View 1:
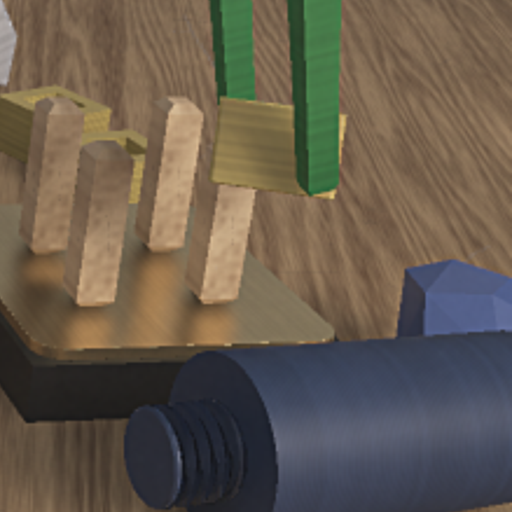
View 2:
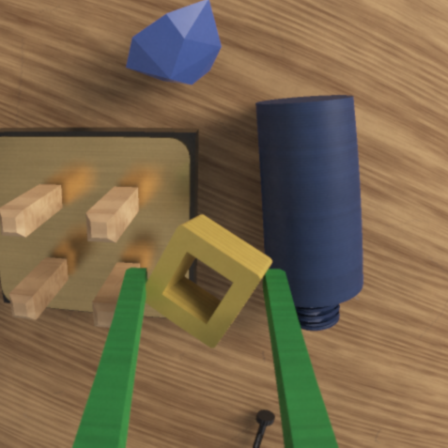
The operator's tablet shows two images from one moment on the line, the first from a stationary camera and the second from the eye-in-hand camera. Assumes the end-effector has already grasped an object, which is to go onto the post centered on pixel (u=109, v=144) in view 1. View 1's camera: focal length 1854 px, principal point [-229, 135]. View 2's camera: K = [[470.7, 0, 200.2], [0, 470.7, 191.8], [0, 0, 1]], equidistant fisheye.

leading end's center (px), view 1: [269, 187]
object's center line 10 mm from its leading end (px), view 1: [278, 126]
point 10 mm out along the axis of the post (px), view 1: [116, 90]
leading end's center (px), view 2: [215, 270]
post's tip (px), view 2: [104, 318]
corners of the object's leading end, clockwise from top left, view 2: [200, 212], [273, 259], [230, 325], [162, 279]
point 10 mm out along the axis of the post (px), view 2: [94, 338]
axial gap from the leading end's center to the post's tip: 2.8 mm
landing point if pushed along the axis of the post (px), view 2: [216, 265]
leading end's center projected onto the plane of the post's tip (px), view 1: [266, 203]
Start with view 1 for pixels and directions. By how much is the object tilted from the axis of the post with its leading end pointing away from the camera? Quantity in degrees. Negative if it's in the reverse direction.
-15.6
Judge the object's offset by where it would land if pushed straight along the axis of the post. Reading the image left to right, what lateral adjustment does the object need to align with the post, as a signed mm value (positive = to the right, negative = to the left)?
-27.1 mm
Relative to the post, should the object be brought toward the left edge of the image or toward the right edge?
It should be brought toward the left edge.
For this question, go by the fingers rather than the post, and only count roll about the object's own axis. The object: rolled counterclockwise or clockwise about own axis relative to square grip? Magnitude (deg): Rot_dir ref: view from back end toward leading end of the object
29.0° clockwise
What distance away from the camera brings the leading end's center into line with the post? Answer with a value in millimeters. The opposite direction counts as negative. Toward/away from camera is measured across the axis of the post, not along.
17.5
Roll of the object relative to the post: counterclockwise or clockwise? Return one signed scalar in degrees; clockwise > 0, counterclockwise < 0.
27.6
